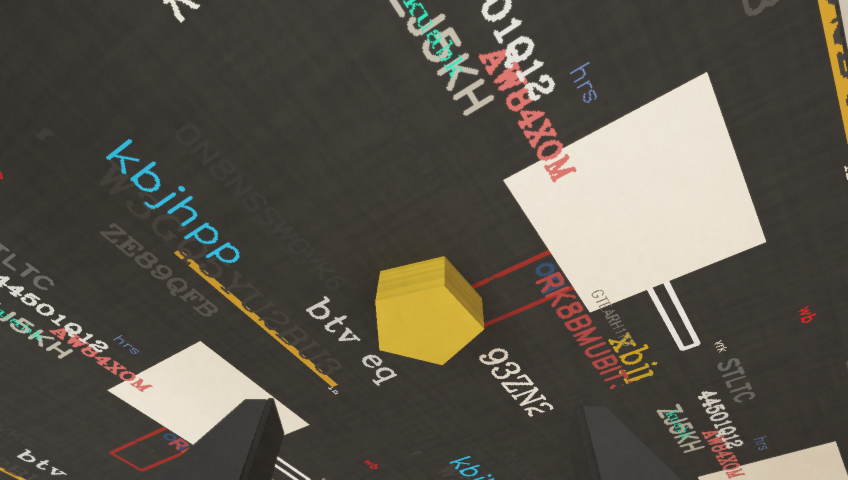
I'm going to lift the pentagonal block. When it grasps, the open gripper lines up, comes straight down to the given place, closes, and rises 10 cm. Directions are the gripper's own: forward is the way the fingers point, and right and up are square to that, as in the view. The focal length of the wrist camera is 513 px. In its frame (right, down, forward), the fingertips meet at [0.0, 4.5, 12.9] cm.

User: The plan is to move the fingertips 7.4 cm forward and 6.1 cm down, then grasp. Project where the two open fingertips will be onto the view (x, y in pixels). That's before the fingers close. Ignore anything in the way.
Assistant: [348, 352] and [515, 355]

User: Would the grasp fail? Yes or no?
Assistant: Yes
